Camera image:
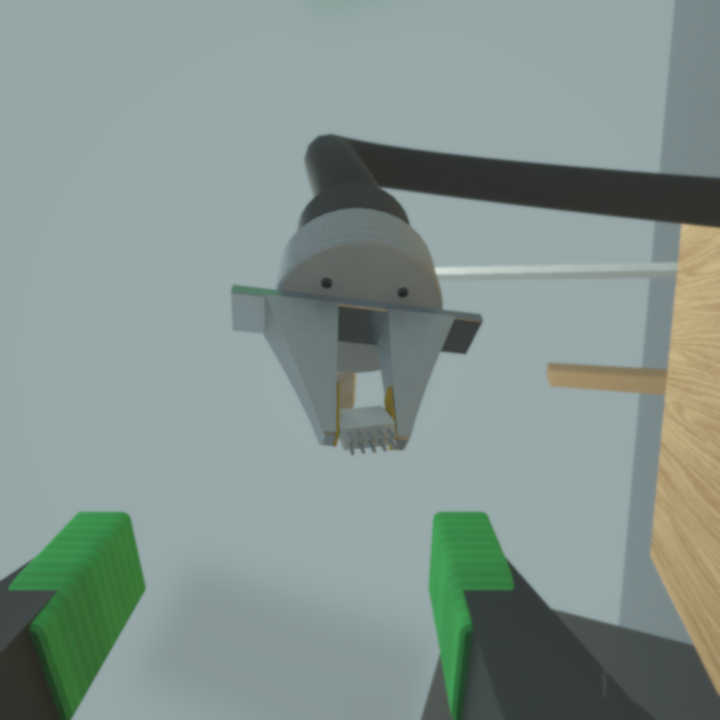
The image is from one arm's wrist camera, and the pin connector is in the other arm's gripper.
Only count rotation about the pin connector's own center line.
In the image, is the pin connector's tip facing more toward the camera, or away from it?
toward

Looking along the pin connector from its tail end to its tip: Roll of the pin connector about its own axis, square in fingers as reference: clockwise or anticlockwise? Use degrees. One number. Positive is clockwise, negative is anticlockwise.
10

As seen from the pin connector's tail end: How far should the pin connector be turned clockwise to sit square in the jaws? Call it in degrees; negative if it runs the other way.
-10

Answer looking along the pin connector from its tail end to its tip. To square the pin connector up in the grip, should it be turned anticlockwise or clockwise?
anticlockwise
